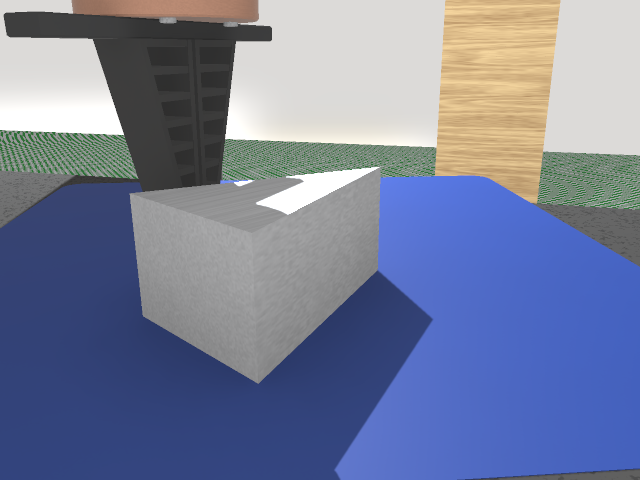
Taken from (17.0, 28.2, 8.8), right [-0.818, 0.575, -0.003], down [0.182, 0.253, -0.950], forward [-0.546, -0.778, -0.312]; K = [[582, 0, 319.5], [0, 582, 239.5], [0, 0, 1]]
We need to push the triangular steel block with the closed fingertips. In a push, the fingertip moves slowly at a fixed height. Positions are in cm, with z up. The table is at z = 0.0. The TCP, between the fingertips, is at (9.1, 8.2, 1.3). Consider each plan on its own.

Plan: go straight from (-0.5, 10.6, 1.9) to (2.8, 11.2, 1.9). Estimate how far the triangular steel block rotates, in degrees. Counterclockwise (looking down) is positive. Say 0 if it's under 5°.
0

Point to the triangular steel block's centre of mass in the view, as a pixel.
(265, 256)

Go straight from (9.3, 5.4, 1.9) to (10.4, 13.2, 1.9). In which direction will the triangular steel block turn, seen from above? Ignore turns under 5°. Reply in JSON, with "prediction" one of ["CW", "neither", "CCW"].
{"prediction": "CCW"}

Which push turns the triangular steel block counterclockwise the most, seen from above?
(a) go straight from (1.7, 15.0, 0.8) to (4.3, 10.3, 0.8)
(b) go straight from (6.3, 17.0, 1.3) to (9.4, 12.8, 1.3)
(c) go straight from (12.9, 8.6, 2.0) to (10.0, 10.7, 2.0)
(a)

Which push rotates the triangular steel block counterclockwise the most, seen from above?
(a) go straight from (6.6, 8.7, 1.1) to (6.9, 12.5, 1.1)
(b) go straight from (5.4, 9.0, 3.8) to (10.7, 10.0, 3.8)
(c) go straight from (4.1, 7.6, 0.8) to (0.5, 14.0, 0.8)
(b)
